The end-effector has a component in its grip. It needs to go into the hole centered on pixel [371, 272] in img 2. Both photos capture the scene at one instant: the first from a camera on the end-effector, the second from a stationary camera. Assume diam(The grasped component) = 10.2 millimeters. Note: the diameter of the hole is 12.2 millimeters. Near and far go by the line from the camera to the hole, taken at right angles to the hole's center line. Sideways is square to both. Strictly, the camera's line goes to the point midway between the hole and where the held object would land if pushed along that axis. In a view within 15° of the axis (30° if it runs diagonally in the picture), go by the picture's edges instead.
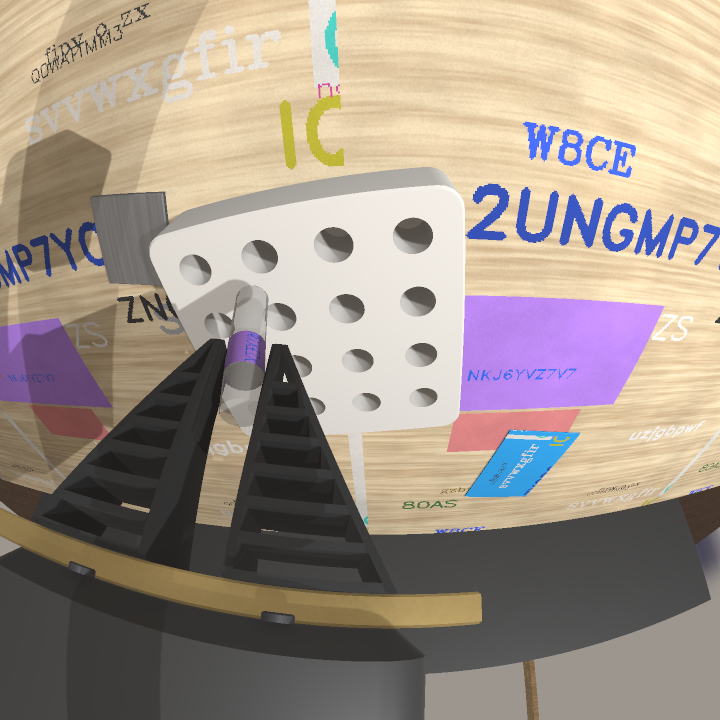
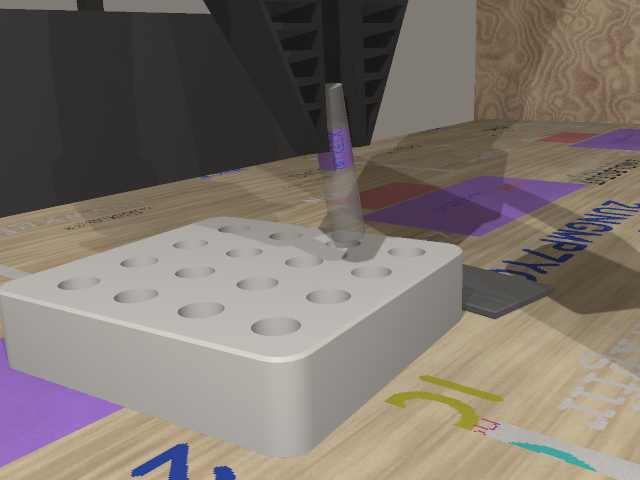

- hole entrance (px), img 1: (259, 257)
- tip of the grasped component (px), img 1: (252, 297)
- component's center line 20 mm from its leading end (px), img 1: (247, 338)
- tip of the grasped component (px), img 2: (349, 236)
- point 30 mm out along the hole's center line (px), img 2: (369, 172)
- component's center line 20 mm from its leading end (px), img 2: (338, 174)
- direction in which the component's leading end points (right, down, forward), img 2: [0.17, 0.91, 0.37]
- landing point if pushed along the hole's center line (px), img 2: (349, 265)
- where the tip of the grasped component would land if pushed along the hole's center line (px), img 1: (259, 282)
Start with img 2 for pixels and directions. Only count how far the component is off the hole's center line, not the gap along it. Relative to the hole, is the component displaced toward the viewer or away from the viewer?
Away from the viewer
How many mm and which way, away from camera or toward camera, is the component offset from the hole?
7.0 mm away from the camera.
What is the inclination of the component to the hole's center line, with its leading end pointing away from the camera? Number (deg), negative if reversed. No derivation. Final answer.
+7
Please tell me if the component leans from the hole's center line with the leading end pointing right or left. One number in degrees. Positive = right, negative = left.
+8
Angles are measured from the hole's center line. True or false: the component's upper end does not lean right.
true
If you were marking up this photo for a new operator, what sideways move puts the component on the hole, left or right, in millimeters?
Right, 6.5 mm
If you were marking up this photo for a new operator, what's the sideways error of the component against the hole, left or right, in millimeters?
Left, 6.5 mm
